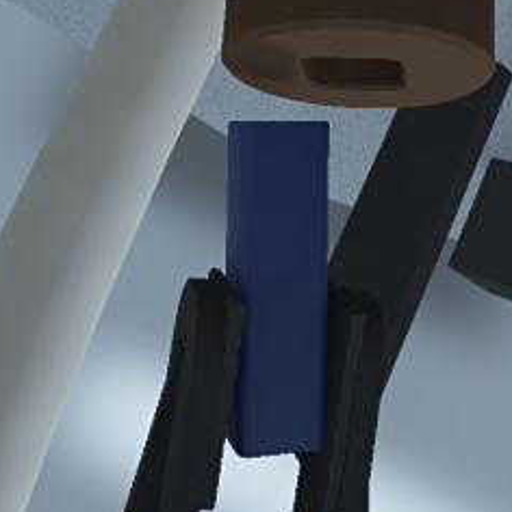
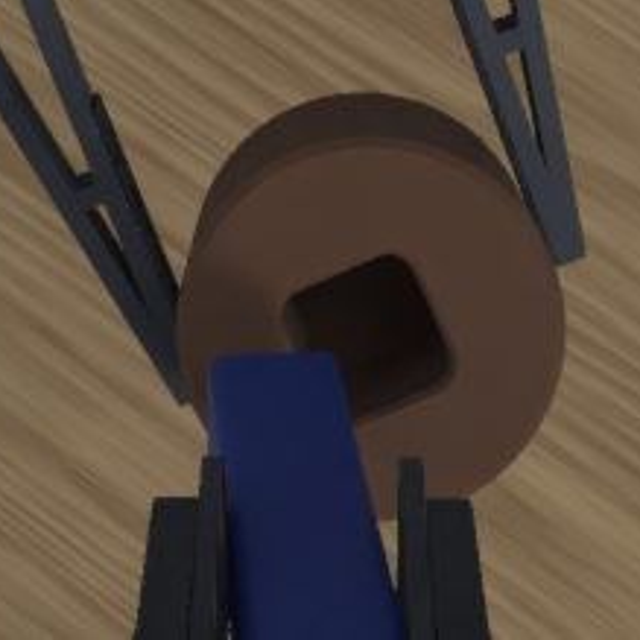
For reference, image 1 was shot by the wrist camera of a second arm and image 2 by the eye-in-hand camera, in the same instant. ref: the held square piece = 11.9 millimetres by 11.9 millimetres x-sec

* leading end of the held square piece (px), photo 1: (278, 120)
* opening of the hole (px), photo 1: (352, 74)
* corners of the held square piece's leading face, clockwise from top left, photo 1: (226, 120), (244, 120), (333, 121), (307, 121)
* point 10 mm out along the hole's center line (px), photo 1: (349, 145)
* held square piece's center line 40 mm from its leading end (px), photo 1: (273, 421)
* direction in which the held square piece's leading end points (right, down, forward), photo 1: [0.01, -1.00, 0.09]
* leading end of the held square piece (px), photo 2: (272, 409)
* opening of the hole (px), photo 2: (366, 340)
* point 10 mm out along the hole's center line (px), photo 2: (369, 370)
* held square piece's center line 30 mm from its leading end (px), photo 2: (309, 610)
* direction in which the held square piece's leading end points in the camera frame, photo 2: [-0.09, -0.26, 0.96]
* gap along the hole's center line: 7 mm
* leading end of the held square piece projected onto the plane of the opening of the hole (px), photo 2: (273, 388)
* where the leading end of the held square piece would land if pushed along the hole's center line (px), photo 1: (281, 75)

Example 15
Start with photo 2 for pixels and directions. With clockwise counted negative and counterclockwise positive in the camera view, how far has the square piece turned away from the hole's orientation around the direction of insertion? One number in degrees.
-24°

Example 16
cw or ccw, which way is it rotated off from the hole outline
cw

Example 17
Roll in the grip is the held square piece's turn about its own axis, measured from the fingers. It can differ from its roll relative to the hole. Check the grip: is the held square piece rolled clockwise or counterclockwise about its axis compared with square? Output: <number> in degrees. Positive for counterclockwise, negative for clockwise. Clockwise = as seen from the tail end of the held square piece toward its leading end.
-1

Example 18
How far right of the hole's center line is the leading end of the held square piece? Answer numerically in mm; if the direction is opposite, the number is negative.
-9

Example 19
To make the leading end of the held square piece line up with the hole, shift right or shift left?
right

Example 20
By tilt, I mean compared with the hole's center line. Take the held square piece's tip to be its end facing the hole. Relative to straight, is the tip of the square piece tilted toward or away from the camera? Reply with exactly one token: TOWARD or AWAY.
TOWARD

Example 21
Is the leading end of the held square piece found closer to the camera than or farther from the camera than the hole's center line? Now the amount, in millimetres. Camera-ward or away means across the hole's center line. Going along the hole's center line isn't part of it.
farther, 5 mm

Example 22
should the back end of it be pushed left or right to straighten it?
left

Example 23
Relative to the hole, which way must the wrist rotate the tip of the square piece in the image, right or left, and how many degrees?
Right, 6 degrees

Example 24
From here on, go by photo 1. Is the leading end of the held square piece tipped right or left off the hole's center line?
left

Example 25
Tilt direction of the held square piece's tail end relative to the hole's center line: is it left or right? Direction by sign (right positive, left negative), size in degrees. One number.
3
